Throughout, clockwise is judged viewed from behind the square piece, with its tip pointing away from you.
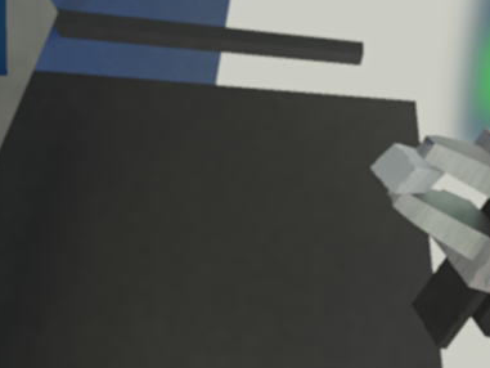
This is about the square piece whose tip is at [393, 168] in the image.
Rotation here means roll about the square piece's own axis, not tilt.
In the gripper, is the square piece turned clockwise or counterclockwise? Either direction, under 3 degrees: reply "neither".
Counterclockwise
